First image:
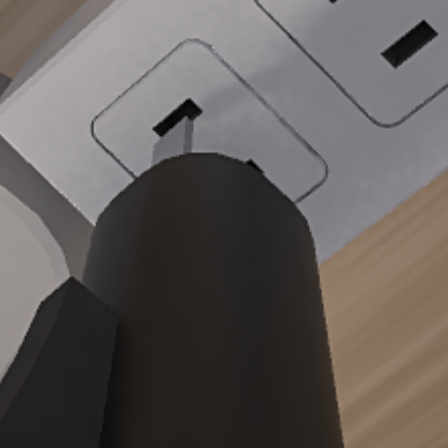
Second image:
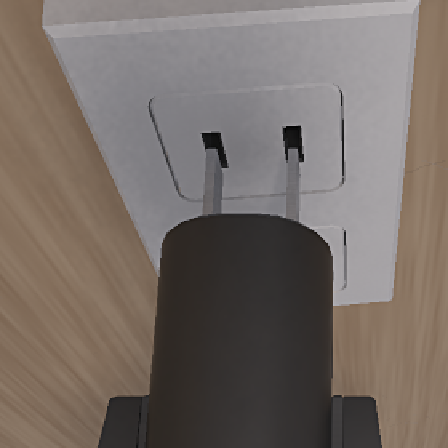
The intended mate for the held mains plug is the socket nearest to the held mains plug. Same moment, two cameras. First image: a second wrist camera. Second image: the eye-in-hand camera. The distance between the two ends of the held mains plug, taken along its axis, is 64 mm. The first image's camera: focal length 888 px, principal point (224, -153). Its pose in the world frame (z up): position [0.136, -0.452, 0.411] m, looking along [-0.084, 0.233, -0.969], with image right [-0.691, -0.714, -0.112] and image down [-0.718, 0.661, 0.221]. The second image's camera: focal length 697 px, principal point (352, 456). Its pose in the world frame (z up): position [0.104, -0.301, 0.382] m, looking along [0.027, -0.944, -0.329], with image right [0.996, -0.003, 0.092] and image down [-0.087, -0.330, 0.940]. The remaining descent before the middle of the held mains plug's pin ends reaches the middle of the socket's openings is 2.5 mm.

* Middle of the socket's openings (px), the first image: (208, 150)
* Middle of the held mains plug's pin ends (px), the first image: (205, 160)
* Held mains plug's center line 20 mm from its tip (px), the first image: (202, 258)
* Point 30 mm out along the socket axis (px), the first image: (173, 298)
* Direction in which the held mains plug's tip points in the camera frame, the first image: [0.00, -0.24, 0.97]
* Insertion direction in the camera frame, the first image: [0.11, -0.22, 0.97]
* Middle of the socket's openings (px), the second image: (254, 148)
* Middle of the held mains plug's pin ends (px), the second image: (254, 160)
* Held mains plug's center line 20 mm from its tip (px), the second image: (250, 271)
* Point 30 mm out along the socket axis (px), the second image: (263, 309)
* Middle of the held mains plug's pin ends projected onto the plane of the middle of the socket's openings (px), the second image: (254, 147)
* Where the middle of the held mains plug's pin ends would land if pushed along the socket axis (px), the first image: (207, 151)

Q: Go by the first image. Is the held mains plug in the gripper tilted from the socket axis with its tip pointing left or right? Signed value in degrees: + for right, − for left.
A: -7

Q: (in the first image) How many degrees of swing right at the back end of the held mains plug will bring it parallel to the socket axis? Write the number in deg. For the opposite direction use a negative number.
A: -7
